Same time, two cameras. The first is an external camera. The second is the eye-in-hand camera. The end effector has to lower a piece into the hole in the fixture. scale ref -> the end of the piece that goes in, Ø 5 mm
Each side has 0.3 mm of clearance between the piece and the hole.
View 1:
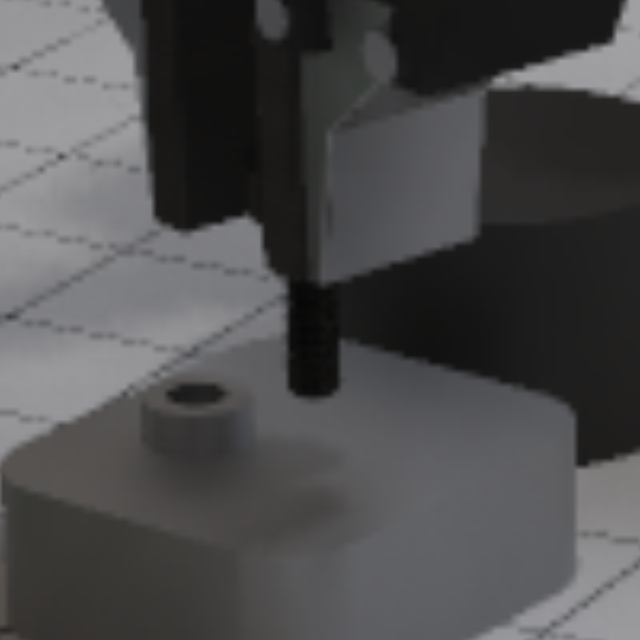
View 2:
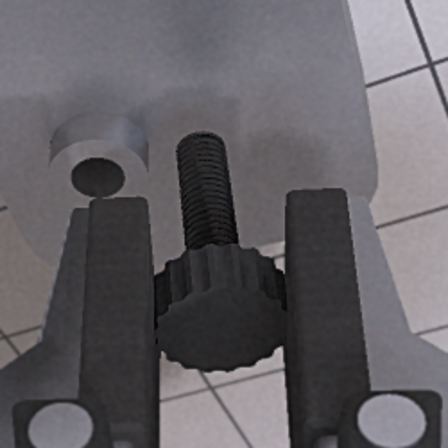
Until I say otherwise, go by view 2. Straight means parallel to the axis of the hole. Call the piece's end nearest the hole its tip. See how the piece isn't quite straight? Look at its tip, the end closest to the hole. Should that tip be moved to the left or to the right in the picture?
Right
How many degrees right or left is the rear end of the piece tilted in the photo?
4° right.
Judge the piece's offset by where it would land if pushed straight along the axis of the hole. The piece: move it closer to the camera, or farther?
Farther
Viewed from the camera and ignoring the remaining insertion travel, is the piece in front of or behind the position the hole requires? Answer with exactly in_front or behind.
in_front
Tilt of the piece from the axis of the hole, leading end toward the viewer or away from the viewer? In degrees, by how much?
Toward, 2°
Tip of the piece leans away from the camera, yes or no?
No
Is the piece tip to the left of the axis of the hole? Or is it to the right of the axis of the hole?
Right
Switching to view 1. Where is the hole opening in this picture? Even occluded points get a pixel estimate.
(197, 394)
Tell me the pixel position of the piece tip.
(313, 388)
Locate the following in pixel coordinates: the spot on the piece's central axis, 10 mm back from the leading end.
(311, 288)
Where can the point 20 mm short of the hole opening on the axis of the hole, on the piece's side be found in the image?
(188, 189)
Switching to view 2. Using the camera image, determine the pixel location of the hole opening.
(97, 177)
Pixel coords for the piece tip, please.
(200, 148)
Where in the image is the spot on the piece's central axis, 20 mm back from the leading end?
(219, 306)
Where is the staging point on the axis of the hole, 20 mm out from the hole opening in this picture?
(89, 325)
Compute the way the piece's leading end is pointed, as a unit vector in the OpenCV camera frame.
[-0.02, -0.78, 0.63]
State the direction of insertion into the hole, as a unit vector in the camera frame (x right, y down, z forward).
[0.05, -0.76, 0.65]
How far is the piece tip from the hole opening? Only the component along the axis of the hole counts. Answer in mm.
2 mm
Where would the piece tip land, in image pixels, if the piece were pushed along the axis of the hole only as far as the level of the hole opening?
(200, 132)
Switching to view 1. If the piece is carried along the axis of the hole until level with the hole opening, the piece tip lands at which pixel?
(314, 411)
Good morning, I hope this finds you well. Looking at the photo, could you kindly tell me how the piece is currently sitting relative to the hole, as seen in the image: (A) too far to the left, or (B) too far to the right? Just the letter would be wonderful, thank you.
B
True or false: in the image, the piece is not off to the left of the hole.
True
